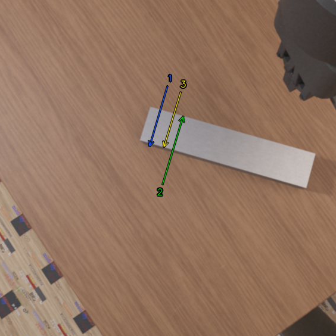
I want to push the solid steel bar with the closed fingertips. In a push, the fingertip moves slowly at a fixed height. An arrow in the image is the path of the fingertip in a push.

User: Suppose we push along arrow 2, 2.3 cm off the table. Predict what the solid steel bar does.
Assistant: It slides, and turns clockwise by about 25° (seen from above).
